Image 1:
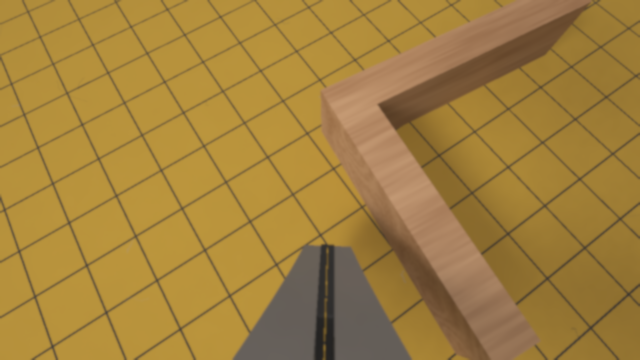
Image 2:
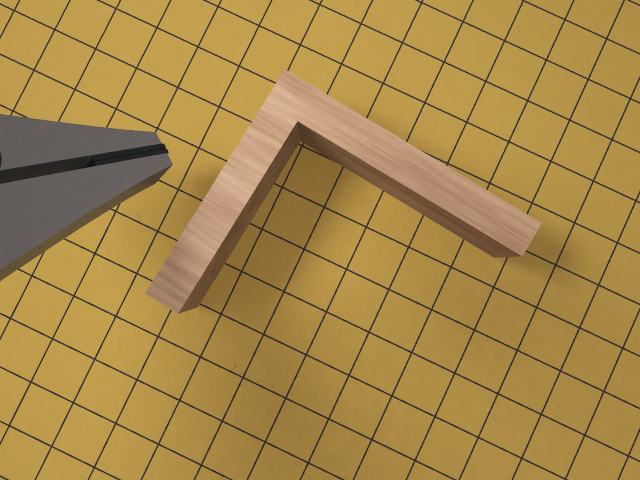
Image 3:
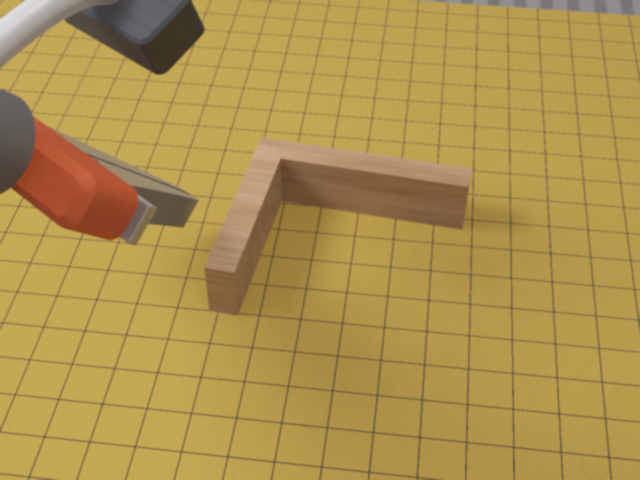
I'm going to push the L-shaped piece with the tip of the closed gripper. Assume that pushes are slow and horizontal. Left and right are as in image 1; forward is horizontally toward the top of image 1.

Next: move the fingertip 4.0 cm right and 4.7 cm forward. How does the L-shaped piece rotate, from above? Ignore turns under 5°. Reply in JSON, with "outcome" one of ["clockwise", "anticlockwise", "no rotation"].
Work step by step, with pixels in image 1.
The push goes from (327, 264) to (432, 137).
In image 1, it goes mostly up.
The center of mass is at (436, 131). Projected to the push's height, it's at (441, 123).
The push's line passes through the center of mass.
Pushing up, through the center of mass, slides it with almost no turn.
Answer: {"outcome": "no rotation"}
